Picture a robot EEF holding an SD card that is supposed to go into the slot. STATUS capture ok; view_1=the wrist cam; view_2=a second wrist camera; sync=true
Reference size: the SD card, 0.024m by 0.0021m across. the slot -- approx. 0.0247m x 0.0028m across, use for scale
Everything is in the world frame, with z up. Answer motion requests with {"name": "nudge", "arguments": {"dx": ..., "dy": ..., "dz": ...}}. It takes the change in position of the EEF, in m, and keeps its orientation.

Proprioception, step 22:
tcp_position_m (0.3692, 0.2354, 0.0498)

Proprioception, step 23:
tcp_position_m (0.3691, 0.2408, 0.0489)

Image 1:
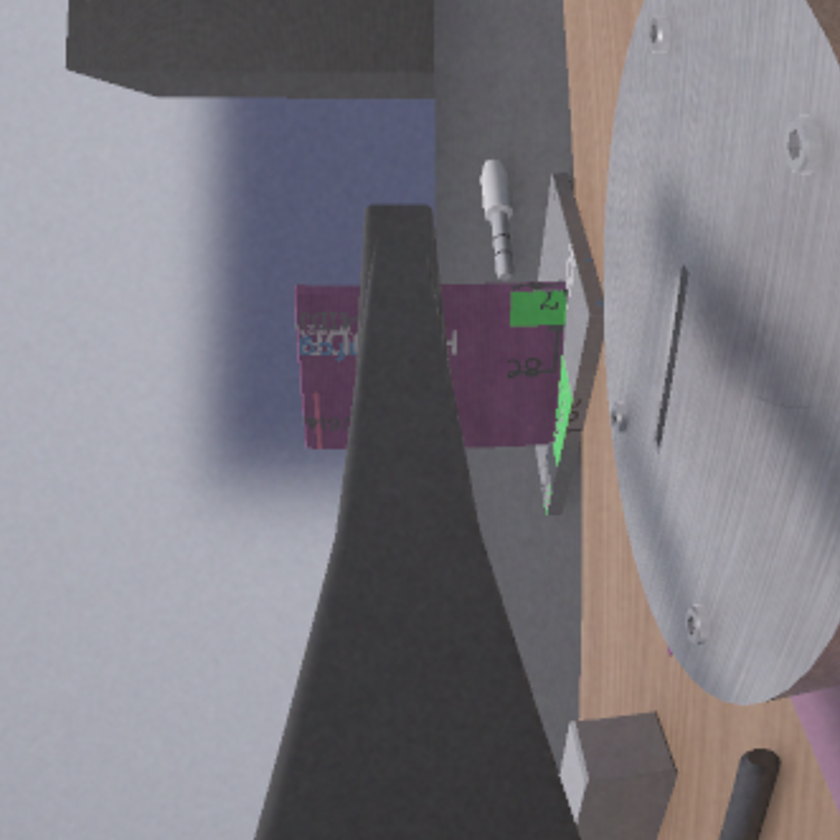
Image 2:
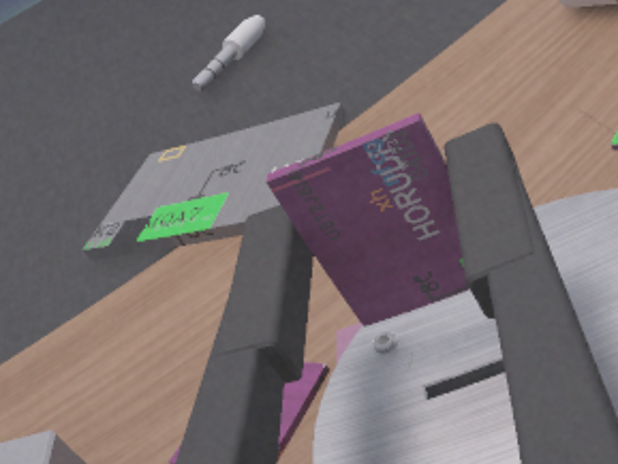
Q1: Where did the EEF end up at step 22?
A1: (0.3692, 0.2354, 0.0498)
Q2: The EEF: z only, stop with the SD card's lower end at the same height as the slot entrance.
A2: {"name": "nudge", "arguments": {"dx": 0.0000, "dy": 0.0000, "dz": -0.0109}}
